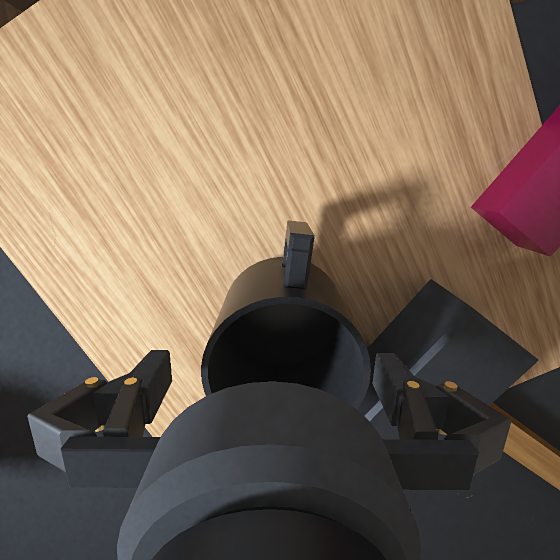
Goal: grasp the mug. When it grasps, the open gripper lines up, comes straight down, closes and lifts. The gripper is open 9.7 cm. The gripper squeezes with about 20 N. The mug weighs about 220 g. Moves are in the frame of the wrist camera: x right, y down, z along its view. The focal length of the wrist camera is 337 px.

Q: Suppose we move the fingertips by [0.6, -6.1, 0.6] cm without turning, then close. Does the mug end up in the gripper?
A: Yes

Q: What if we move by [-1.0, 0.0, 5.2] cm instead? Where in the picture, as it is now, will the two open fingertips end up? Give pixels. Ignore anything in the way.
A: [182, 345] and [335, 347]

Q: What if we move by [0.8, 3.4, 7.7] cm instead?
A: [218, 386] and [355, 388]
